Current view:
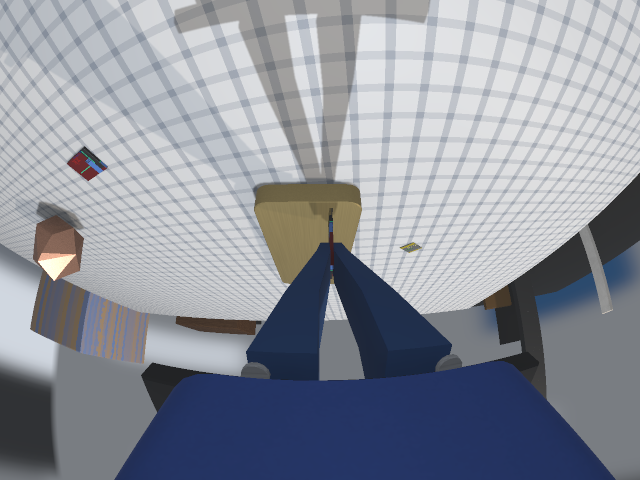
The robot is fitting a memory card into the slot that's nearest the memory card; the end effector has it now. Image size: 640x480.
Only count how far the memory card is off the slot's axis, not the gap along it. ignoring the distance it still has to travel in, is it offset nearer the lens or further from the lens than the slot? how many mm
nearer the lens, 6.2 mm
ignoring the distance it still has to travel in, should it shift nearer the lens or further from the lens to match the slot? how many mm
further from the lens, 6.2 mm
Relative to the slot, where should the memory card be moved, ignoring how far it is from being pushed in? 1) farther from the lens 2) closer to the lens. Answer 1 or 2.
1
